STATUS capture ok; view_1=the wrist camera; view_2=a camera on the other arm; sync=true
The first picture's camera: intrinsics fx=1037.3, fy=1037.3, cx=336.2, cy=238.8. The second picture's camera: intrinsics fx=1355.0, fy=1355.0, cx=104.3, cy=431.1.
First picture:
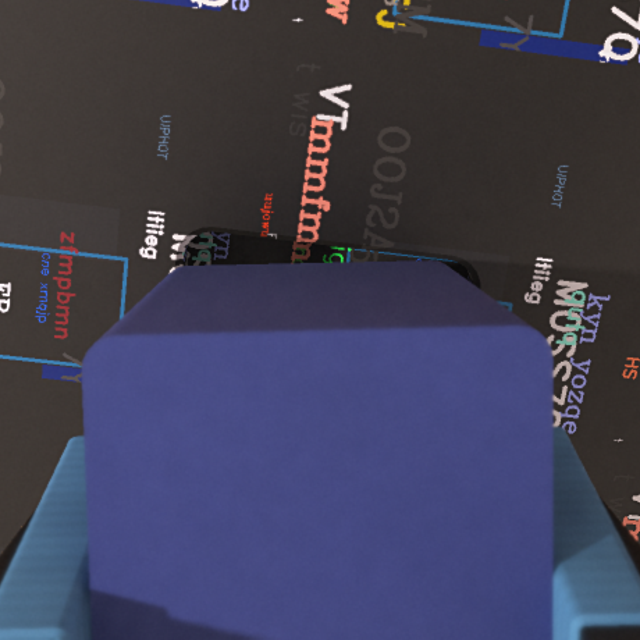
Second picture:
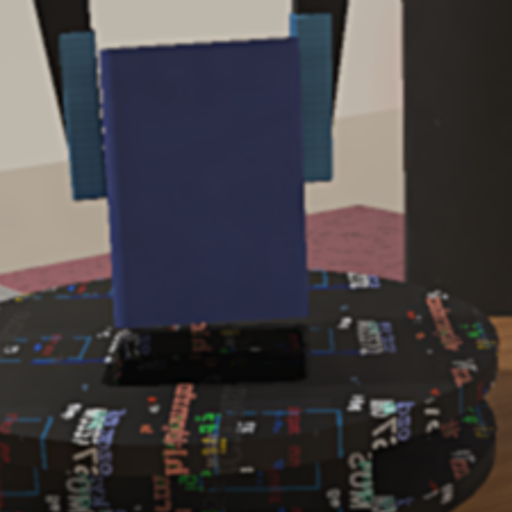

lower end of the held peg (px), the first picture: (312, 405)
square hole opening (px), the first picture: (314, 383)
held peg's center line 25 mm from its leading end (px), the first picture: (315, 455)
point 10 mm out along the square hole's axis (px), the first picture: (315, 411)
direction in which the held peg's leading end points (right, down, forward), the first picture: [-0.04, -0.08, 1.00]
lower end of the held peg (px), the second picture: (206, 315)
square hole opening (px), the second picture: (209, 353)
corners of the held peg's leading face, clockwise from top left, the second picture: (113, 313), (285, 303), (311, 316), (115, 328)
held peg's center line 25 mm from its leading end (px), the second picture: (200, 202)
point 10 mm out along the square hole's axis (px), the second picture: (207, 310)
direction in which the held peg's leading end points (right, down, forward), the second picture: [0.06, 0.99, 0.16]
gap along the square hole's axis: 9 mm
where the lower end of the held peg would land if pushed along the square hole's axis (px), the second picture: (207, 352)
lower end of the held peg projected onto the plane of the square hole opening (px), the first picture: (312, 381)

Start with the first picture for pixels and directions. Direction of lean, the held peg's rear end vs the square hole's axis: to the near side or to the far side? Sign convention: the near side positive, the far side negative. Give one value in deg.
11

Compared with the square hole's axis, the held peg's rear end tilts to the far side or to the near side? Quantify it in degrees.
11 degrees to the near side

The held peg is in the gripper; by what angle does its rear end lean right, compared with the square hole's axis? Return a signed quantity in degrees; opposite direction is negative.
1

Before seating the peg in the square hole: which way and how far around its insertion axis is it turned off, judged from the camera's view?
counterclockwise 8°
